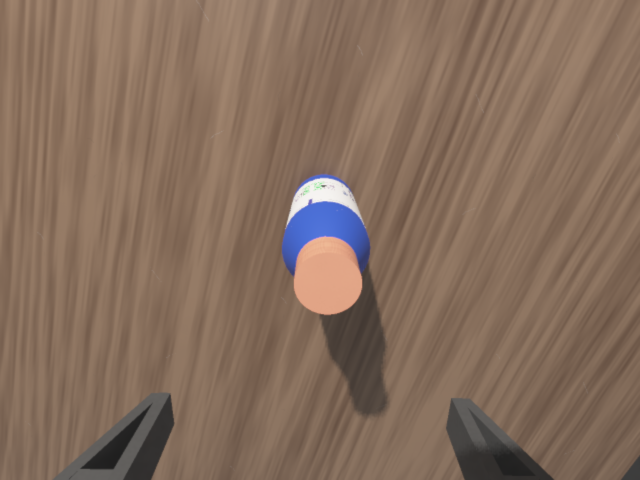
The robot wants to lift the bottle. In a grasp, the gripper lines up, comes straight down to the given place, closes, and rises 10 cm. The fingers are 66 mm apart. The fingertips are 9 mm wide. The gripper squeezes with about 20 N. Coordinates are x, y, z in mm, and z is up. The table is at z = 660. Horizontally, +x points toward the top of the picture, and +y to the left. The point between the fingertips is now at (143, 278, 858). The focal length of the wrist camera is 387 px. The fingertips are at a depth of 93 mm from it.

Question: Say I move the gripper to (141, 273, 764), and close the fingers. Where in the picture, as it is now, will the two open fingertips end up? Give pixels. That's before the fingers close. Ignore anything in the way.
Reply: (255, 263) and (396, 266)

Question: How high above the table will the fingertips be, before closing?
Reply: 104 mm

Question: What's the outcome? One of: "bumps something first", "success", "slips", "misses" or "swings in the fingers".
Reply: success

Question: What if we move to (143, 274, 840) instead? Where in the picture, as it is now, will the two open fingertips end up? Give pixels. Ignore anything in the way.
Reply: (210, 362) and (444, 366)

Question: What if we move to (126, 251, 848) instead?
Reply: (291, 431) and (527, 435)
